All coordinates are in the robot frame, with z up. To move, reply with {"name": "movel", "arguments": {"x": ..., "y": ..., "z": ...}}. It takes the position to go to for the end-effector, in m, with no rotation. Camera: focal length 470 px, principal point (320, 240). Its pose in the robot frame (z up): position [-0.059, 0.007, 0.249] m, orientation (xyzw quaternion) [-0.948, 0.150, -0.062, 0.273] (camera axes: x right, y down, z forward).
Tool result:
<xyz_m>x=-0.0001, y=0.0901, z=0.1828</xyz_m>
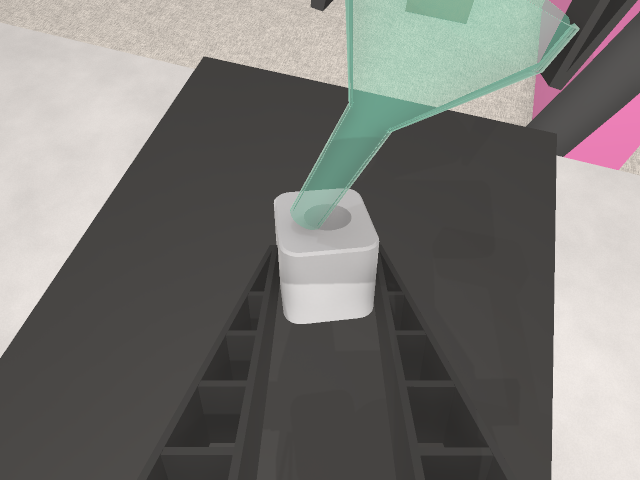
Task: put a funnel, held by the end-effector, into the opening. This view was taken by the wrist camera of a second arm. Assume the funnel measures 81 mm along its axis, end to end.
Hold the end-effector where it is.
{"name": "movel", "arguments": {"x": -0.0001, "y": 0.0901, "z": 0.1828}}

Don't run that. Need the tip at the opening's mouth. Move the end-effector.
{"name": "movel", "arguments": {"x": 0.0077, "y": 0.0910, "z": 0.1784}}
